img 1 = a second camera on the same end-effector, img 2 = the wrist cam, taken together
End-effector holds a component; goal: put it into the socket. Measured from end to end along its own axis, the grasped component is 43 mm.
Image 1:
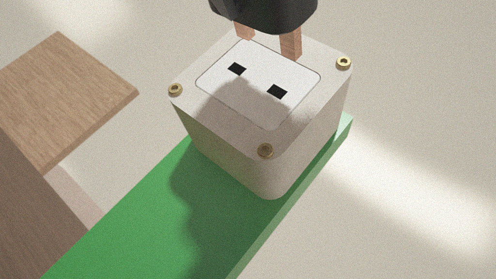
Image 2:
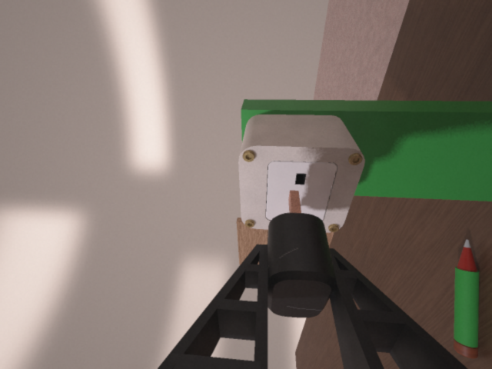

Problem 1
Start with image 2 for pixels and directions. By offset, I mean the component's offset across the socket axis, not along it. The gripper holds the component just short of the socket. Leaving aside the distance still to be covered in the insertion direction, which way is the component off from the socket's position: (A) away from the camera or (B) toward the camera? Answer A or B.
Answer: B

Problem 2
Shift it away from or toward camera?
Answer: Away

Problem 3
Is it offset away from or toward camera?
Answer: Toward

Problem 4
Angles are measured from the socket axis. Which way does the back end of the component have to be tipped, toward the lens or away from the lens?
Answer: Toward the lens

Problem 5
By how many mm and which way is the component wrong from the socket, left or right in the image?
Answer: 4.6 mm left

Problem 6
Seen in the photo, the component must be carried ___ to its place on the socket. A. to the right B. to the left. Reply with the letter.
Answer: A

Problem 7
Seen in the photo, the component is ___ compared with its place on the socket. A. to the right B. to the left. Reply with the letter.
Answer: B
